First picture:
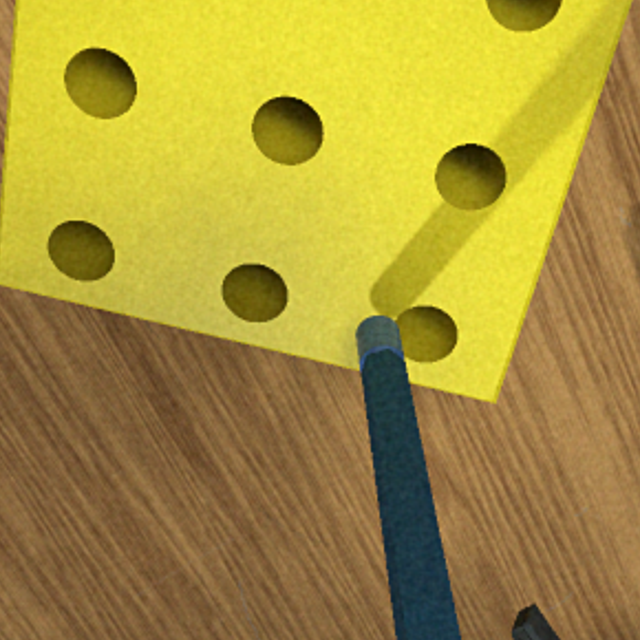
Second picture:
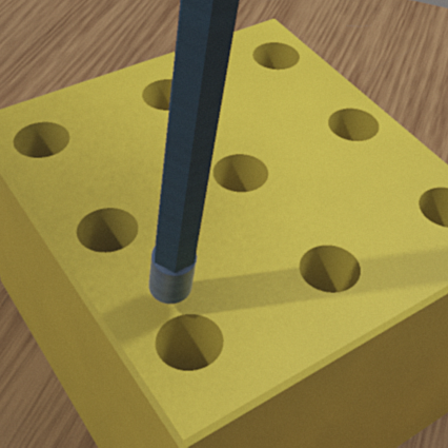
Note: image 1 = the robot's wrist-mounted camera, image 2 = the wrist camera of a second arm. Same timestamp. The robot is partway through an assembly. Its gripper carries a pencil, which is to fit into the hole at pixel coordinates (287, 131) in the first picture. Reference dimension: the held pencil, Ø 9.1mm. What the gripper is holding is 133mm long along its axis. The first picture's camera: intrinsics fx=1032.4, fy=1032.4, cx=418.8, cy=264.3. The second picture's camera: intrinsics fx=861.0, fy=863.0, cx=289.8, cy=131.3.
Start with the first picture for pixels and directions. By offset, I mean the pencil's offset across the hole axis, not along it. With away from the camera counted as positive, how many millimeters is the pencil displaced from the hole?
34 mm

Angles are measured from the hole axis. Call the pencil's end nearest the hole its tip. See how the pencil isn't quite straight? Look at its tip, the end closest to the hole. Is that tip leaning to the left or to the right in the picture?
Left

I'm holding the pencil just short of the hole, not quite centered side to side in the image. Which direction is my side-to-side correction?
Leftward.

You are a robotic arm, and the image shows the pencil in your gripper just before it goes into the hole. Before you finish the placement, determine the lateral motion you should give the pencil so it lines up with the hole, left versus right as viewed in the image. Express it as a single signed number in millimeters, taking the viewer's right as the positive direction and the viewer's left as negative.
-29 mm
